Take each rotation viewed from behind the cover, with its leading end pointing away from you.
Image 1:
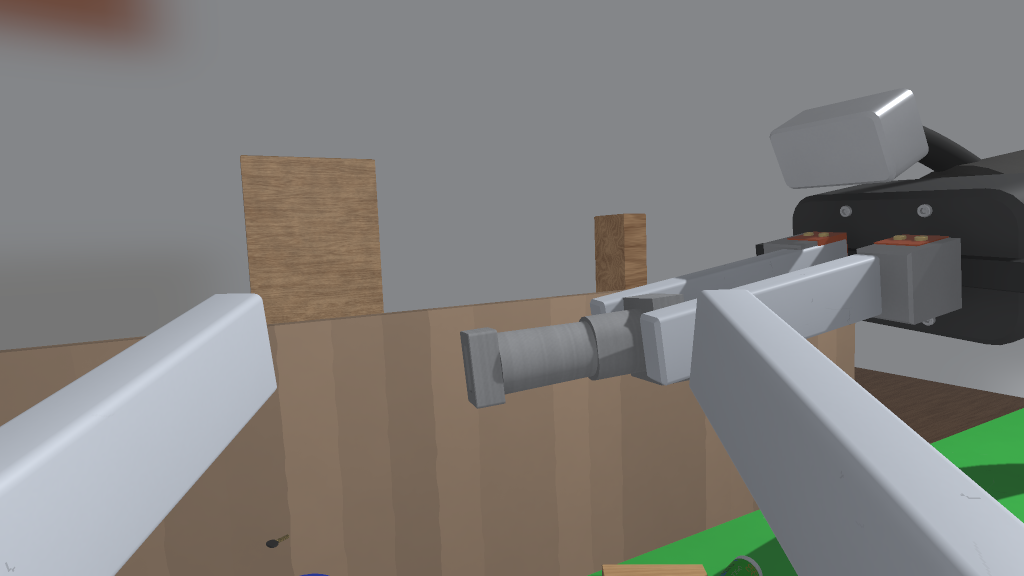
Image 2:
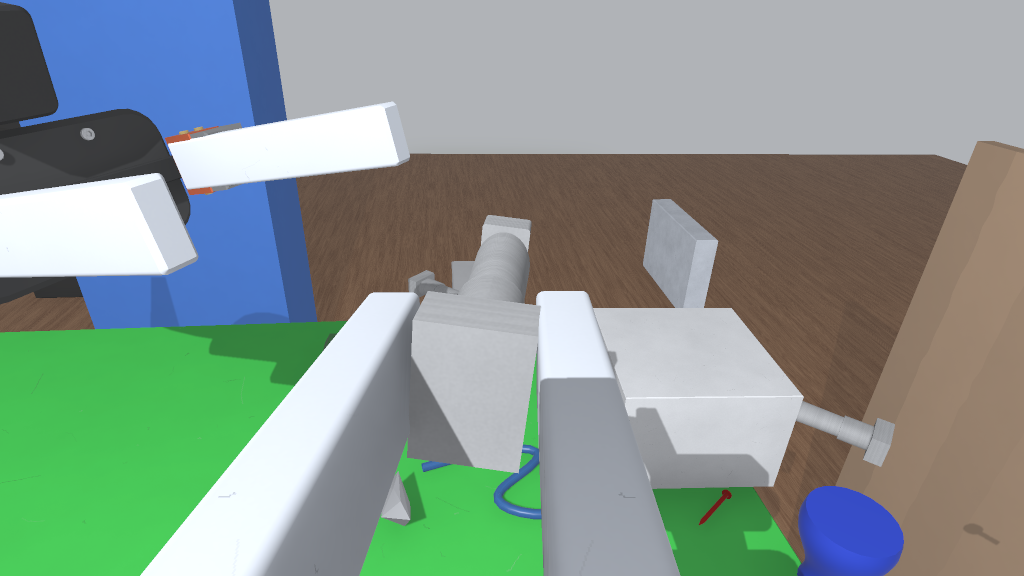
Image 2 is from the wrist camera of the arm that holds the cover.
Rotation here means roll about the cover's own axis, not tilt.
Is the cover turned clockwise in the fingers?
Yes
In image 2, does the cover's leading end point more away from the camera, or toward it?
Away
